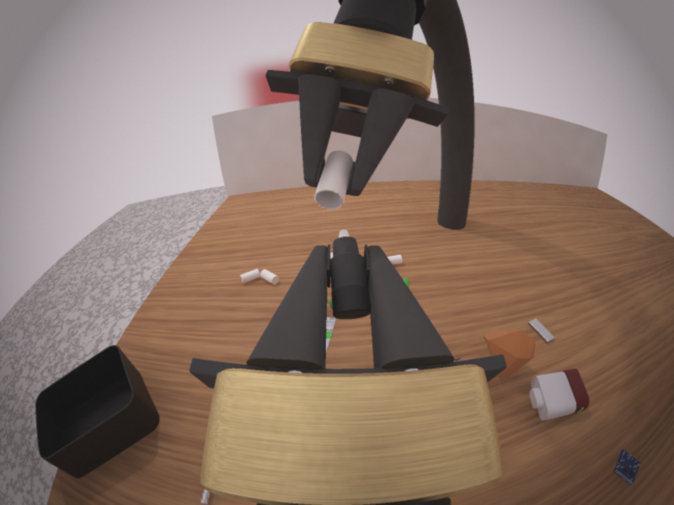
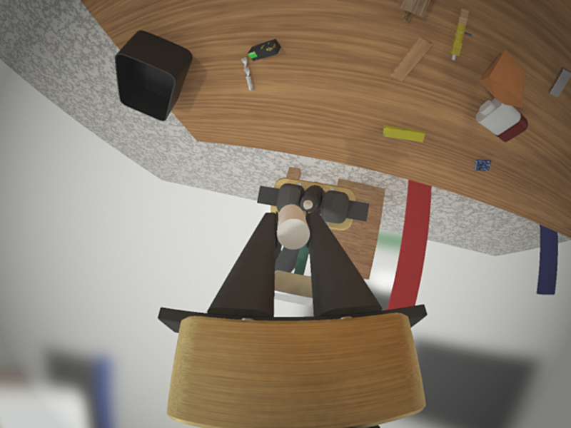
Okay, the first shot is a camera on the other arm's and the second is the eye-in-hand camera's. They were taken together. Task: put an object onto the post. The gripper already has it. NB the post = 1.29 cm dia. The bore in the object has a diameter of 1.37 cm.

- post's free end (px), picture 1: (343, 231)
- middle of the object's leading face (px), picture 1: (328, 200)
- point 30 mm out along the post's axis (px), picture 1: (338, 185)
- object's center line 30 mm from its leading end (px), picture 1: (339, 164)
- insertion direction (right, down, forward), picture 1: [0.08, 0.89, -0.45]
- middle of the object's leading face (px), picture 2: (291, 216)
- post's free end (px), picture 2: (306, 206)
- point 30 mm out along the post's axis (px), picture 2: (297, 220)
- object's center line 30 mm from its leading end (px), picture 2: (293, 232)
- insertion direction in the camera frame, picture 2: [0.26, -0.28, 0.92]
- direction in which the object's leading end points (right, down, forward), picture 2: [-0.01, -0.24, 0.97]
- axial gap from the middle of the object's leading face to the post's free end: 18.0 mm
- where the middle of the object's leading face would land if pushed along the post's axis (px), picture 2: (297, 209)
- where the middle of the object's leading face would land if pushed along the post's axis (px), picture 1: (331, 229)
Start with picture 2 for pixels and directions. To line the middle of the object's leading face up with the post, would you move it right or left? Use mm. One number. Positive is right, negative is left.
6.4
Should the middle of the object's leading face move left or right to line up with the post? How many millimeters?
right, 6.4 mm
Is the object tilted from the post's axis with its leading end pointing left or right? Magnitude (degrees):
left, 16°
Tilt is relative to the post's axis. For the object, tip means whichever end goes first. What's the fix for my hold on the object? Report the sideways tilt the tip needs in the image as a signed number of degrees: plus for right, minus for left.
16°
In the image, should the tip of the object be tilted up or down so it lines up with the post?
up
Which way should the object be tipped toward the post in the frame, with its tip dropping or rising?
rising
